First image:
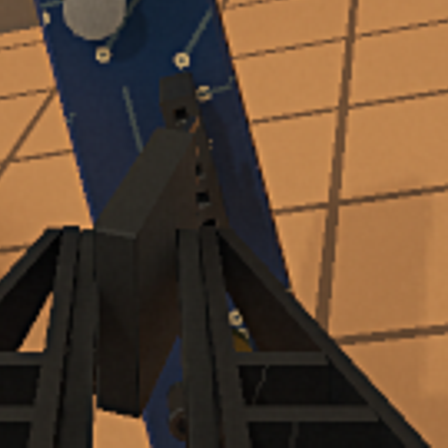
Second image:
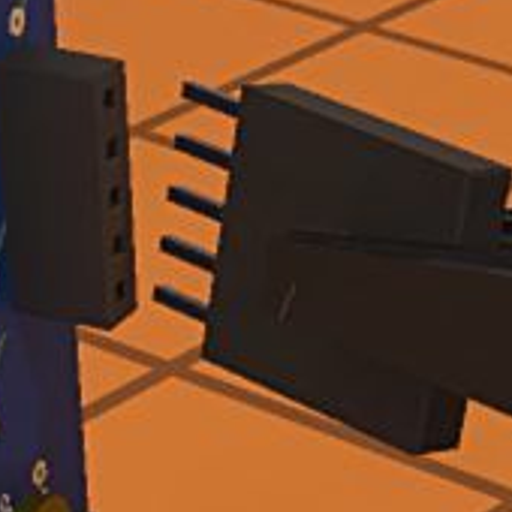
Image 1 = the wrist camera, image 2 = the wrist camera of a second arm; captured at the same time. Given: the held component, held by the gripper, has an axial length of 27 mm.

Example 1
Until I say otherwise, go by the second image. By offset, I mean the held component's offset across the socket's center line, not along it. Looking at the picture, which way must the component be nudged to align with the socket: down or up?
Down
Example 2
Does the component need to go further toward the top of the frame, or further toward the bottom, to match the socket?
Further toward the bottom
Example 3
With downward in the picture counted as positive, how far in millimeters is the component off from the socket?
-1 mm
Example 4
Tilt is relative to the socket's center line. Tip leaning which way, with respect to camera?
Away from the camera.
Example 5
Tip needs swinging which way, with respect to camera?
Toward the camera.
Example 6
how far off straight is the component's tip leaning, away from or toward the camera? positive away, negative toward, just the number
+18°
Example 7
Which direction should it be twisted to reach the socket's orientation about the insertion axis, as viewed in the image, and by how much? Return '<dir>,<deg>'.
counterclockwise,15
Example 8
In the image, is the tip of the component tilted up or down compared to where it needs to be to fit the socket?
up
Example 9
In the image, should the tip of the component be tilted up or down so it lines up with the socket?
down
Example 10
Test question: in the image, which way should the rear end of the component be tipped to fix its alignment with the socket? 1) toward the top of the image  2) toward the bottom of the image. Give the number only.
1
